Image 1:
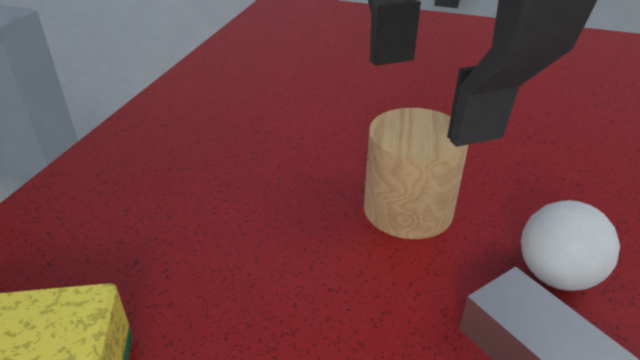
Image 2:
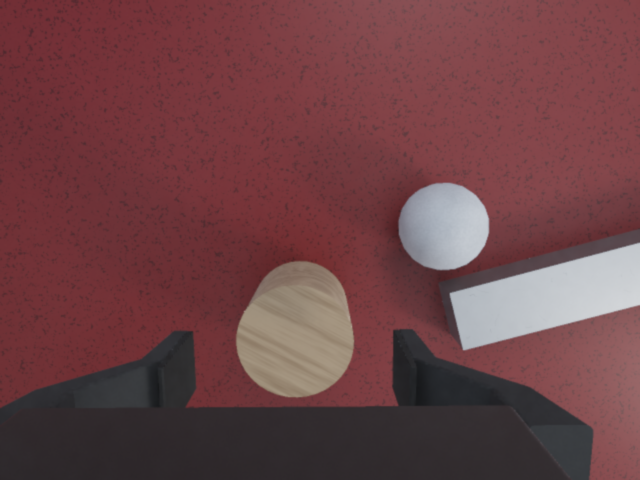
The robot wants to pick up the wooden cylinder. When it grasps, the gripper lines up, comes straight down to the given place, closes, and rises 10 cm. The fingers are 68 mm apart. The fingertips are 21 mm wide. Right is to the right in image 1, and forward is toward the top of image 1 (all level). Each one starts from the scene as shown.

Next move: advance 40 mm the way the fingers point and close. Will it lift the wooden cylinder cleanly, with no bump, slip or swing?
Yes

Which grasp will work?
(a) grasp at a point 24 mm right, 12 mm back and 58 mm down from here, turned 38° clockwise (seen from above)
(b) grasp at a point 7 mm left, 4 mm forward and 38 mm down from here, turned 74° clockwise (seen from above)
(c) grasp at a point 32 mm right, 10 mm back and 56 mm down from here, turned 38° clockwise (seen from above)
(b)

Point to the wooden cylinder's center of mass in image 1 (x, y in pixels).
[413, 172]
